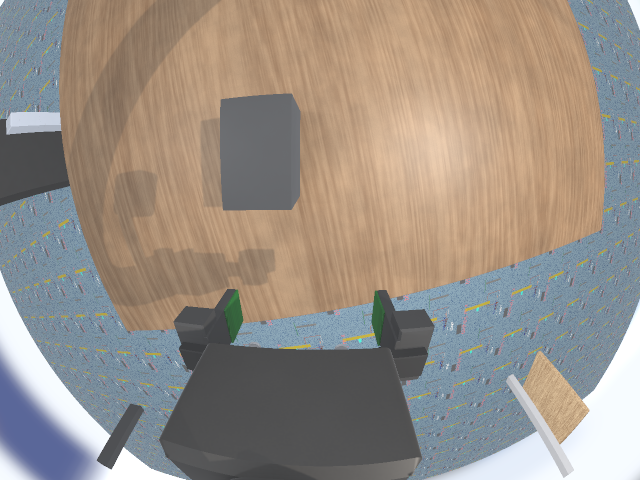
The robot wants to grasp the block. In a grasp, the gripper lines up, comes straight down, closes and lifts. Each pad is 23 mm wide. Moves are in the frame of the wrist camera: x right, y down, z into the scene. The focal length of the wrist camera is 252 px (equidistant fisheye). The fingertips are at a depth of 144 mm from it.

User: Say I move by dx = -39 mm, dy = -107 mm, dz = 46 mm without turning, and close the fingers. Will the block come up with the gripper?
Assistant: Yes.

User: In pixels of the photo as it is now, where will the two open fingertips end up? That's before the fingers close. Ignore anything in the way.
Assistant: (215, 158) and (310, 153)

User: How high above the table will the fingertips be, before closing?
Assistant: 63 mm

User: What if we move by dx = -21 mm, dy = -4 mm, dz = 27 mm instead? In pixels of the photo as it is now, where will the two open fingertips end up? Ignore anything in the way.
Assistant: (224, 289) and (334, 291)

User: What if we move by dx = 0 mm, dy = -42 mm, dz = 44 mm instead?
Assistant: (257, 236) and (361, 236)

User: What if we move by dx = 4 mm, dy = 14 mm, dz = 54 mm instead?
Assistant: (266, 306) and (363, 306)

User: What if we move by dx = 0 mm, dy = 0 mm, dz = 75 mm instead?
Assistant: (266, 284) and (355, 284)
